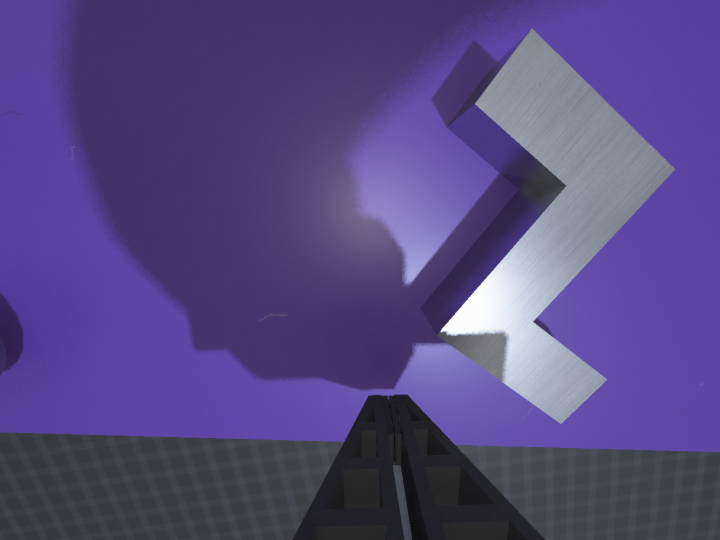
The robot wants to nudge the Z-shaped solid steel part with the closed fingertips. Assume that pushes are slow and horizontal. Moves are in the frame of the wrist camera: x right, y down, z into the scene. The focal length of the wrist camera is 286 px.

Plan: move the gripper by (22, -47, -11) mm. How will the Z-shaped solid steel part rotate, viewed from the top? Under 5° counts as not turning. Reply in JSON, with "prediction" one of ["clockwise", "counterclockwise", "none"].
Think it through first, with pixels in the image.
The push goes from (387, 408) to (456, 281).
In the image, it goes mostly up.
The center of mass is at (525, 250).
The push's line passes left of the center of mass.
Pushing up, left of the center of mass, turns it clockwise.
Answer: {"prediction": "clockwise"}

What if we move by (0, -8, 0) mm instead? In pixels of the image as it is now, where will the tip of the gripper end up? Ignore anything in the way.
(387, 387)

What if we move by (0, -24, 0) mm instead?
(387, 342)

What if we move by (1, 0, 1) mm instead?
(389, 406)

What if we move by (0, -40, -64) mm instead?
(431, 343)
